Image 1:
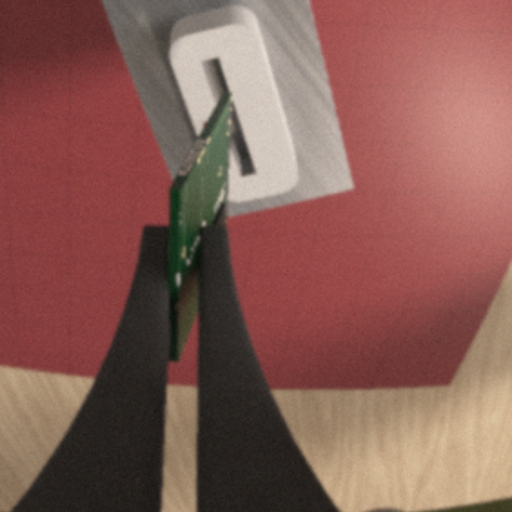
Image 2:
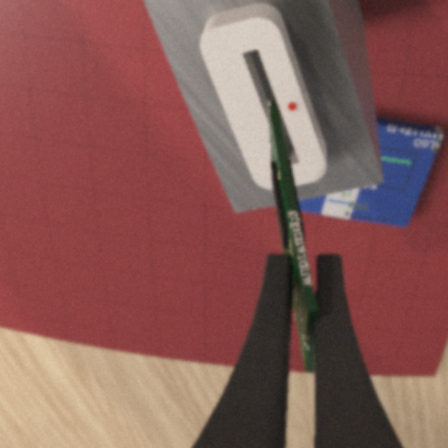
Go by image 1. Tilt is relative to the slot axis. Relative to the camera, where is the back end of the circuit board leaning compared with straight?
Toward the camera
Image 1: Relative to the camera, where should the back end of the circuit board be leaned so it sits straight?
Away from the camera
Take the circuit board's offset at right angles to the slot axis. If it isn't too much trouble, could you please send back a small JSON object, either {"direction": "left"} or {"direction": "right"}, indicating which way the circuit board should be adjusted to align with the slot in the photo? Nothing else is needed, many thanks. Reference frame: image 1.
{"direction": "right"}
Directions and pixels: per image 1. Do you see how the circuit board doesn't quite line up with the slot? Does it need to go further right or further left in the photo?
It needs to go further right.
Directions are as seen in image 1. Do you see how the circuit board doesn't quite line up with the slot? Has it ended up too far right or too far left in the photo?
It's ended up too far left.
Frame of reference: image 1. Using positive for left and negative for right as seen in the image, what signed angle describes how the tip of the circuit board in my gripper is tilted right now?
-10°
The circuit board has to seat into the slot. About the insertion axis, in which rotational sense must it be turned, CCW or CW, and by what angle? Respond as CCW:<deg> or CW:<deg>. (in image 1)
CCW:16
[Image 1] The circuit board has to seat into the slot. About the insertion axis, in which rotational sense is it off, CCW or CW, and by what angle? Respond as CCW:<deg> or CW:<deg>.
CW:16
